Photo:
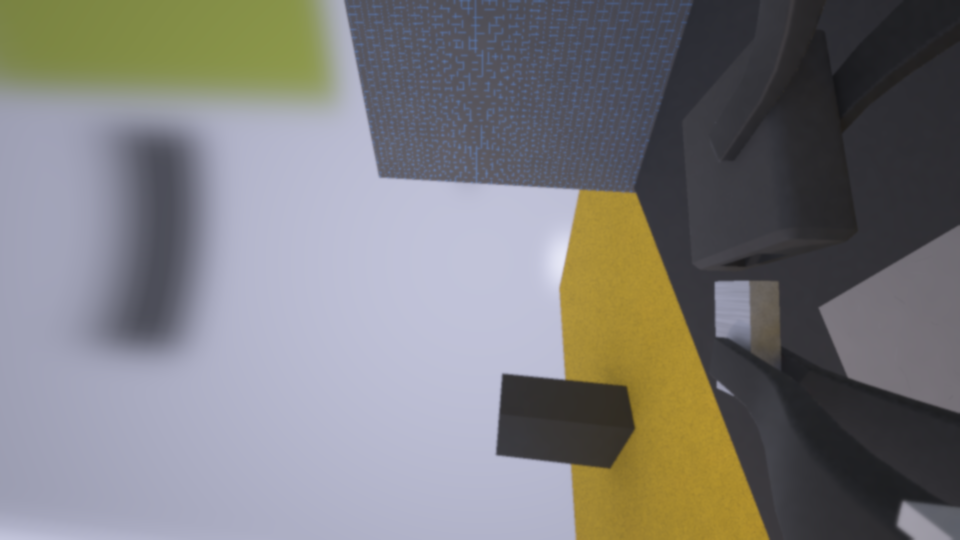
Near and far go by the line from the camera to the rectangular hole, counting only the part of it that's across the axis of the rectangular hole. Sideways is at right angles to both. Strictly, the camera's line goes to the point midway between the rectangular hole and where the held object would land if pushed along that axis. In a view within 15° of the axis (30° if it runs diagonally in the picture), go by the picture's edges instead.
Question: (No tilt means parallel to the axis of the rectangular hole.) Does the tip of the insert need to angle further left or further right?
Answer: Further left
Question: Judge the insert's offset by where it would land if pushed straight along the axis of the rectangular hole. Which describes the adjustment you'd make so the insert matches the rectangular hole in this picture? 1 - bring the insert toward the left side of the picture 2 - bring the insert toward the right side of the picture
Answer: 2
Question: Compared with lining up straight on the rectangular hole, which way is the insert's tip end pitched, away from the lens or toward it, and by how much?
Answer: Toward the lens, 7°
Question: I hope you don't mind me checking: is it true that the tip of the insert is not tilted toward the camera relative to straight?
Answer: No
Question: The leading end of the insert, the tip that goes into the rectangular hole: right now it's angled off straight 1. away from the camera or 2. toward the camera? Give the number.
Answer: 2
